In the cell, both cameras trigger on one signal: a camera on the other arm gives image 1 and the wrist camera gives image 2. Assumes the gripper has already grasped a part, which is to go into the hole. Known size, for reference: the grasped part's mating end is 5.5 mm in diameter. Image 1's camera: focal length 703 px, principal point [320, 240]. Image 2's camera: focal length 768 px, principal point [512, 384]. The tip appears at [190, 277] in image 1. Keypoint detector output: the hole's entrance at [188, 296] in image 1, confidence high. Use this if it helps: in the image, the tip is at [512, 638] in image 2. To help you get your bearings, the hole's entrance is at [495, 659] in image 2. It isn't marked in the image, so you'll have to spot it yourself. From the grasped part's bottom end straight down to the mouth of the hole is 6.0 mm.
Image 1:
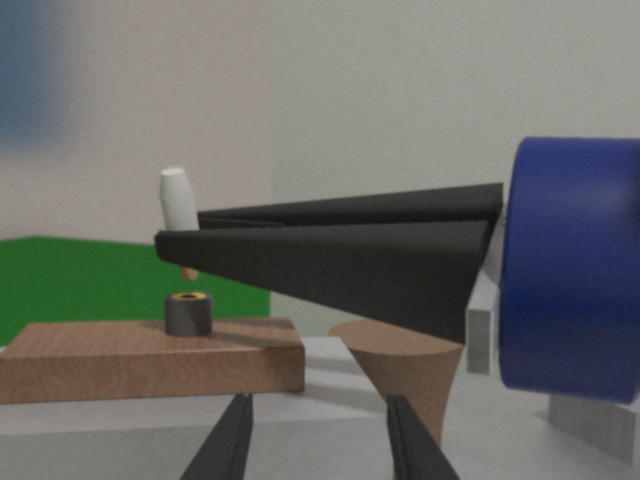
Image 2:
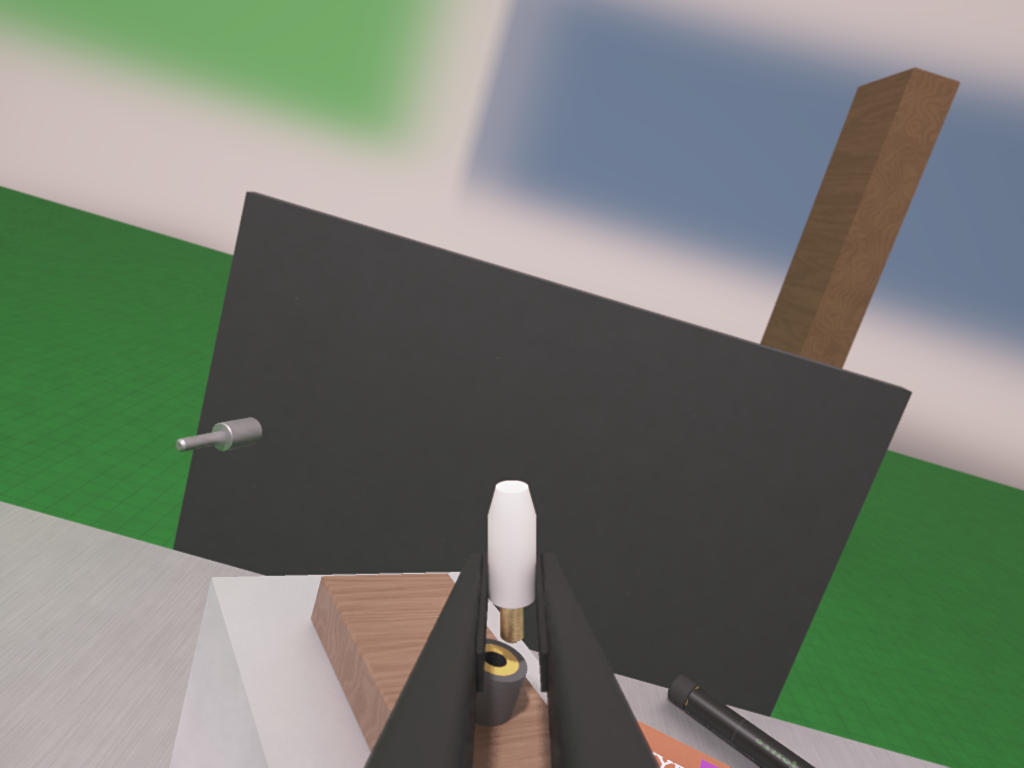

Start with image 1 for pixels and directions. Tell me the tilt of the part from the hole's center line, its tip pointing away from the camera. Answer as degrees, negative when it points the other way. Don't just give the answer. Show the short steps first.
If it were straight, the part would be seen about 79° from end-on
It's seen about 65° from end-on
Its upper end leans 79 - 65 = 14° towards the camera, so its tip points away from the camera
So: 14

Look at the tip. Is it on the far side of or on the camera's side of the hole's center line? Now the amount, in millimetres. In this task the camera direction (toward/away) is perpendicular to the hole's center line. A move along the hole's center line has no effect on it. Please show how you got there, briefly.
Image 1: tip at [190, 277], hole at [188, 296]
Image 2: tip at [512, 638], hole at [495, 659]
Let g be the gap along the axis, d the offset away from image 1's camera, and s the offset to the right in image 1
s ≈ 0.7 mm
In image 1 it looks 6.3 mm out along the axis: 0.98 g + 0.21 d = 6.3
In image 2 it looks 2.2 mm across the axis (right is positive): 0.76 d + 0.65 s = 2.2
Solving: g = 5.9 mm, d = 2.3 mm
So: Far side, 2.3 mm

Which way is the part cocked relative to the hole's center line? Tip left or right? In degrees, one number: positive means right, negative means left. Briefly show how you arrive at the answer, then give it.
Tip at [190, 277]
30 mm back along its center line: [176, 194]
If it were straight, that would be at [189, 188]
The difference has a component of 13.0 px left
At about 3.12 px/mm, that's 13.0 / 3.12 = 4.2 mm
Its upper end leans asin(4.2 / 30) = 8° that way, so its tip points right
So: 8
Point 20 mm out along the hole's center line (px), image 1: [187, 237]
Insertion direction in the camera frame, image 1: [-0.01, 0.99, 0.13]
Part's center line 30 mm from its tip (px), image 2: [512, 518]
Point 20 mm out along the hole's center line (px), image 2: [519, 584]
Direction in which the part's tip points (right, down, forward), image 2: [0.00, 0.97, 0.26]
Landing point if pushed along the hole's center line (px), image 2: [504, 660]
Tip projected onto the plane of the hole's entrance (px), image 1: [190, 295]
